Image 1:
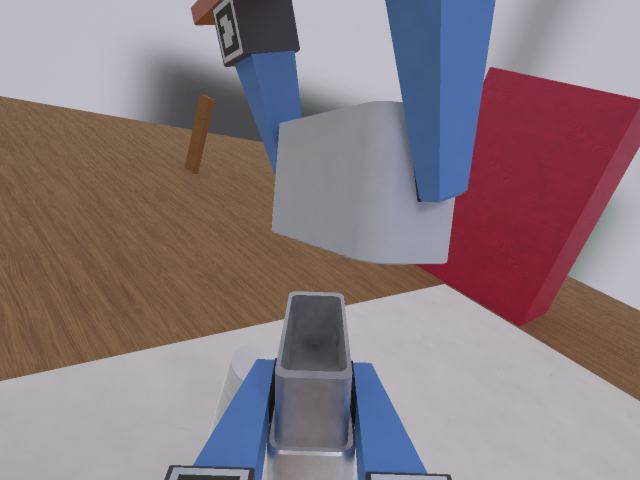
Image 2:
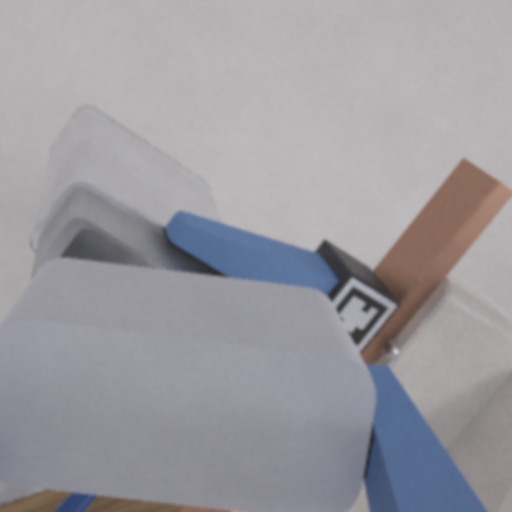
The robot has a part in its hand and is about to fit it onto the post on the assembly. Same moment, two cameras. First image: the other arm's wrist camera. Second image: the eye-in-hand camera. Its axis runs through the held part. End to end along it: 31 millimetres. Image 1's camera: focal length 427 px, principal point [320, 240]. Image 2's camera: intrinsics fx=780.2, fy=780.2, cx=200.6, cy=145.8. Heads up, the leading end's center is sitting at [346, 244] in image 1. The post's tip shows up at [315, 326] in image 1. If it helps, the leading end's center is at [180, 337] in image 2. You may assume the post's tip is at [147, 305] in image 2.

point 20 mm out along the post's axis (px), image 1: [317, 259]
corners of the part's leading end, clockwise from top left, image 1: [265, 229], [334, 232], [458, 264], [368, 264]
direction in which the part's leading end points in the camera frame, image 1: [-0.09, 0.99, 0.12]
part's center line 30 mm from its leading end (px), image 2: [175, 417]
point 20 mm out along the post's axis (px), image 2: [152, 355]
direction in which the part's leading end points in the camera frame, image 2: [-0.01, -0.13, 0.99]
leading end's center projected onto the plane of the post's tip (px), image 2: [169, 278]
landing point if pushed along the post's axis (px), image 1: [342, 328]

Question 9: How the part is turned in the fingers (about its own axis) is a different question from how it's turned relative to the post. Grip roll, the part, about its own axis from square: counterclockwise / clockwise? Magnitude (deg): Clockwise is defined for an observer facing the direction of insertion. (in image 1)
clockwise, 4°

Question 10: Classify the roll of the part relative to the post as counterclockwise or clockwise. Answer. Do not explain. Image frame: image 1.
counterclockwise

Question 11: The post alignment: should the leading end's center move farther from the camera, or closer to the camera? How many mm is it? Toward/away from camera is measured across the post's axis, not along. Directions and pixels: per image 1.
0 mm

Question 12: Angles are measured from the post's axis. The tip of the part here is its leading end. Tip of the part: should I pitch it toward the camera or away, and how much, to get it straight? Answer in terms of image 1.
Away, 10°

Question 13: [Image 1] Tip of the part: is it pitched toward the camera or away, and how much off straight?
Toward, 10°

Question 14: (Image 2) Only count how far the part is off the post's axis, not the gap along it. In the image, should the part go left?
Yes

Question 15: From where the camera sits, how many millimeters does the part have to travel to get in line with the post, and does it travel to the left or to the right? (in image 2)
5 mm, to the left
